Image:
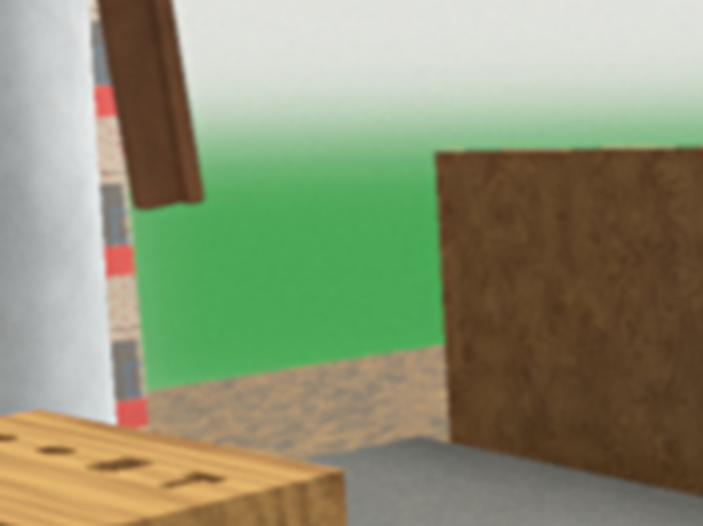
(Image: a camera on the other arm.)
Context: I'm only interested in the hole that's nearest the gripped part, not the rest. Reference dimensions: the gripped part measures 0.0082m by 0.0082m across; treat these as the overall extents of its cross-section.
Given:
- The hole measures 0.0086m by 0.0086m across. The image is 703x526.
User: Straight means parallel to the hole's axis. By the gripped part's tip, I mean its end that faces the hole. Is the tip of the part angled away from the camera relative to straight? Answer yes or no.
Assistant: yes
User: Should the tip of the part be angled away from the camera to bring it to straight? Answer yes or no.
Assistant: no
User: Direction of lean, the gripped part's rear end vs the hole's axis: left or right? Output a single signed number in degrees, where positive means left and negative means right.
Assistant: 5
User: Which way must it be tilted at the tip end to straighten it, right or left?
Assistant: left
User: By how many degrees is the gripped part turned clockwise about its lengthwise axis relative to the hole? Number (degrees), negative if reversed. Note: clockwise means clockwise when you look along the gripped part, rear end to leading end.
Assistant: 5
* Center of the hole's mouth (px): (188, 481)
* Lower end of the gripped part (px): (165, 205)
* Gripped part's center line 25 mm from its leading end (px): (133, 19)
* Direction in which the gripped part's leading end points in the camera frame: [0.09, 0.94, 0.32]
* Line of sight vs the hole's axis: 77°
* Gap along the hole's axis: 39 mm
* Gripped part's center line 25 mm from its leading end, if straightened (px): (149, 18)
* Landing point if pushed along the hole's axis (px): (188, 481)
